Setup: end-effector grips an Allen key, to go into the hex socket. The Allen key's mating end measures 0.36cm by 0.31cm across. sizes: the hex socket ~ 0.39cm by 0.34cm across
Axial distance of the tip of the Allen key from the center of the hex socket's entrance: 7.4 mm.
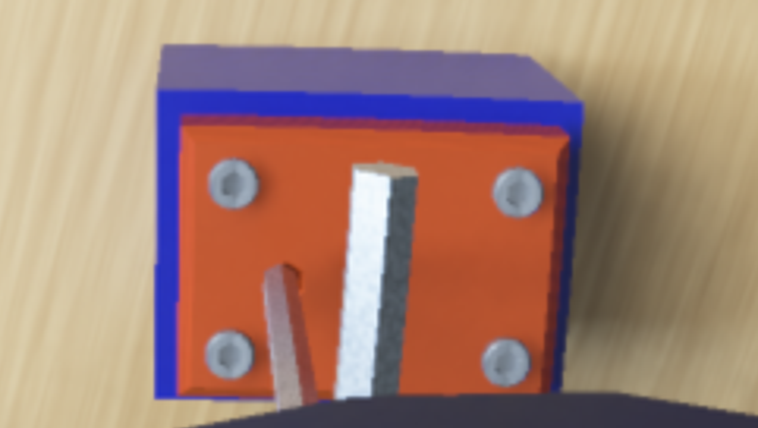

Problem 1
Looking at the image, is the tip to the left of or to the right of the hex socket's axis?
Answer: Left
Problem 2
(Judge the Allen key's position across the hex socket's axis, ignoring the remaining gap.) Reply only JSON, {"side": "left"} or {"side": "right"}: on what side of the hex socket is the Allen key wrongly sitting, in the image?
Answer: {"side": "left"}
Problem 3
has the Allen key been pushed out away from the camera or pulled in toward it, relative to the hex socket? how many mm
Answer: pulled in toward the camera, 2.3 mm
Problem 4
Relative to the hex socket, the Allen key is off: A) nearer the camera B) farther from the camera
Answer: A
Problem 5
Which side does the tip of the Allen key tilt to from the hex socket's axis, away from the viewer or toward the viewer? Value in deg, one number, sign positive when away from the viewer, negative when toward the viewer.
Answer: 0.0
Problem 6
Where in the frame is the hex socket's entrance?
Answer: (286, 281)
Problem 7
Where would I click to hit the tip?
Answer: (279, 280)
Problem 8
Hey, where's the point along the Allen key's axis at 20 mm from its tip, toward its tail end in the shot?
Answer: (288, 341)
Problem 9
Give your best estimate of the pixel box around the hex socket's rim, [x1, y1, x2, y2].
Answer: [269, 264, 302, 298]
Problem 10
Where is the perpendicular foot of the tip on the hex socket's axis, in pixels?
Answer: (289, 301)
